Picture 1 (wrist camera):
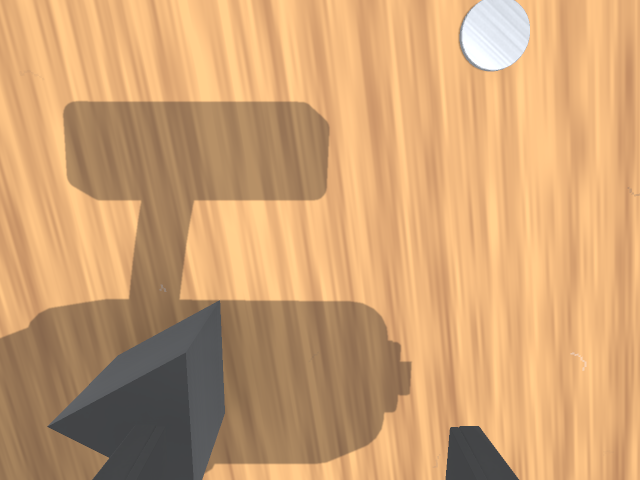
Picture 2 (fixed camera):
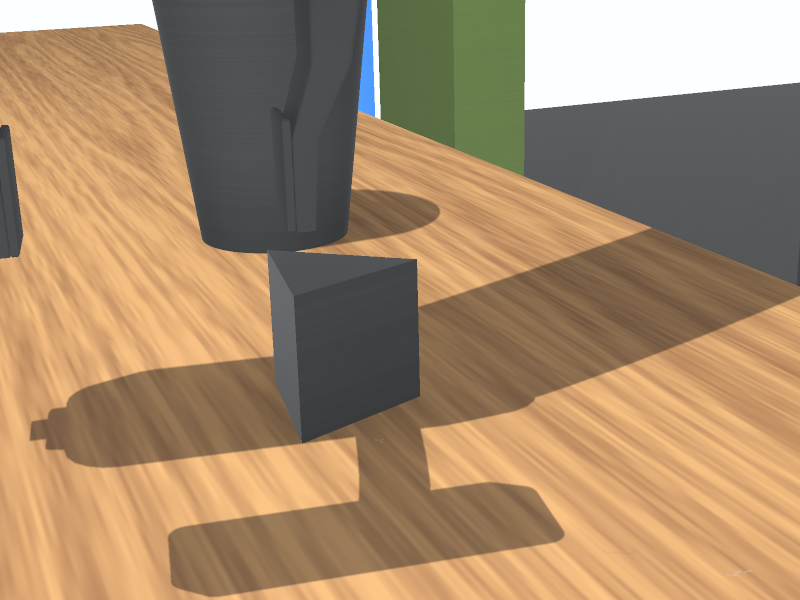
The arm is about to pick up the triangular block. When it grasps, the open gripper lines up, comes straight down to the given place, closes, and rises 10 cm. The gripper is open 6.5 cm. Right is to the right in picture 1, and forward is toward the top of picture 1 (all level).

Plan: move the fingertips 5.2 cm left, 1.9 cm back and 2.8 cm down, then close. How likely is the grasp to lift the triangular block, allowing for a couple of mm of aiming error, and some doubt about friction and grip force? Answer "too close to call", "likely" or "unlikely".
too close to call
